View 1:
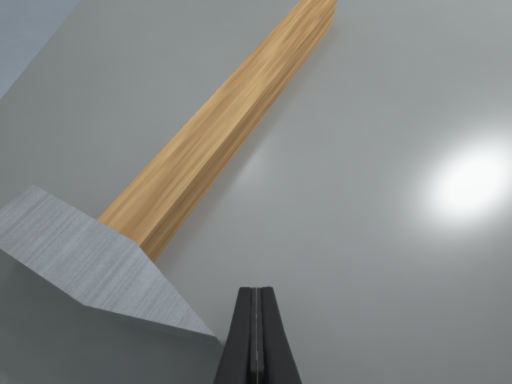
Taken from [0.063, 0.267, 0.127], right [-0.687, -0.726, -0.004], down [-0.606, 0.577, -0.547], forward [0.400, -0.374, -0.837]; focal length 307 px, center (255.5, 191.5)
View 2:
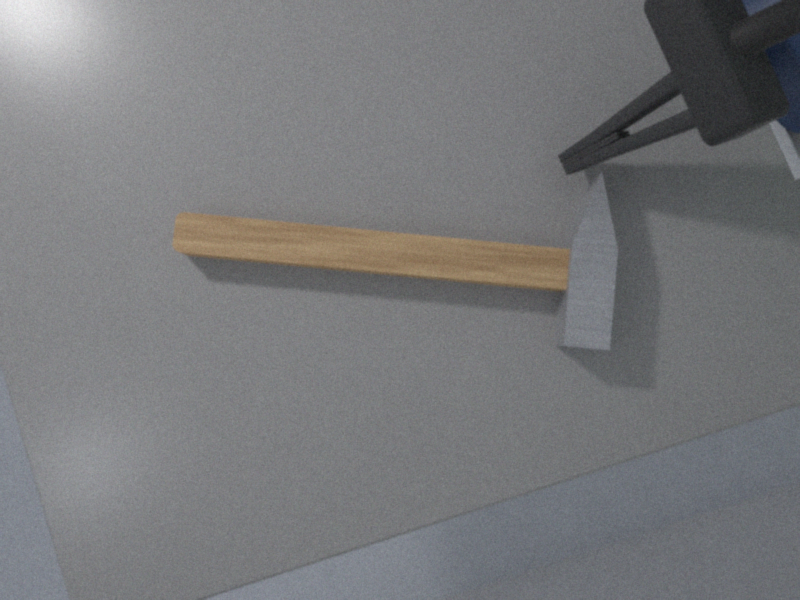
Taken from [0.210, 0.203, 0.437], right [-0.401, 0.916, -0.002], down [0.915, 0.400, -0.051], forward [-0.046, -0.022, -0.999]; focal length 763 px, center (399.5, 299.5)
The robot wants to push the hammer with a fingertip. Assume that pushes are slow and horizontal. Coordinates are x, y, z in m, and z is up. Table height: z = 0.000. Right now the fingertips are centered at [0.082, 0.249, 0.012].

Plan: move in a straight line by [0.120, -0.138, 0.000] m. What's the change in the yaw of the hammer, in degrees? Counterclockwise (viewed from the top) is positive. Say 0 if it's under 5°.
9
